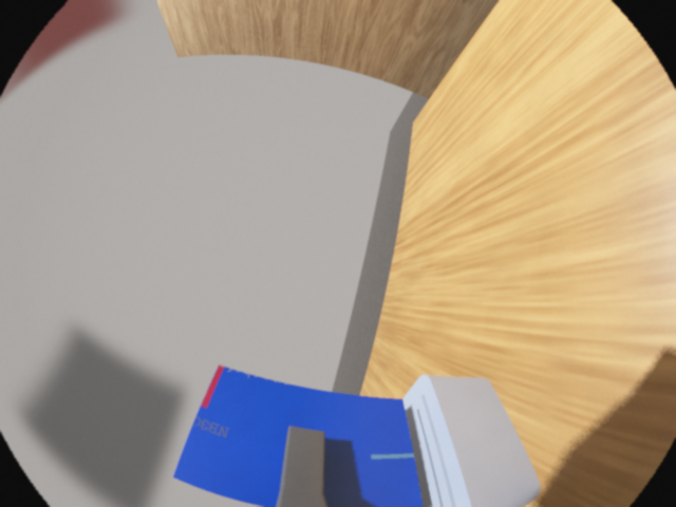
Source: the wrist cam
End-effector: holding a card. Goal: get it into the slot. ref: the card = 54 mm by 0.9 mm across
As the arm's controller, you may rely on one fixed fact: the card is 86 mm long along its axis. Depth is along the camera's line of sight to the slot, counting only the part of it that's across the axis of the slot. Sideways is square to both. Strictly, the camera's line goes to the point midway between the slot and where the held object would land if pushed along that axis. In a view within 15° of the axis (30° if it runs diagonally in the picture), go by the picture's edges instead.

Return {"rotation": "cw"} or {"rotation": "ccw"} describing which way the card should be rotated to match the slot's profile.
{"rotation": "ccw"}
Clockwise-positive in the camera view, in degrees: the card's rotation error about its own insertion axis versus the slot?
2.3°
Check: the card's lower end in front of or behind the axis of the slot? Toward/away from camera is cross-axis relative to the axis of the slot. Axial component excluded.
behind
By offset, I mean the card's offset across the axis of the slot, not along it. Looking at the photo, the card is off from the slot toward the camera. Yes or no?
No
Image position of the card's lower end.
(412,449)
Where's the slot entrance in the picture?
(430,459)
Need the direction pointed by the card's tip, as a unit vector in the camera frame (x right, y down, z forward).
[0.96, 0.24, 0.12]
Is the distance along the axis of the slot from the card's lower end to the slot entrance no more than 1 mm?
no
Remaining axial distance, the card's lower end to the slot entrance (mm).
6.8 mm
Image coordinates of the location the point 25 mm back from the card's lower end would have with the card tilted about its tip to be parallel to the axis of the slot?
(355,449)
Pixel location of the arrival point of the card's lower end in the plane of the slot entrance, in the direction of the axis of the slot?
(426,448)
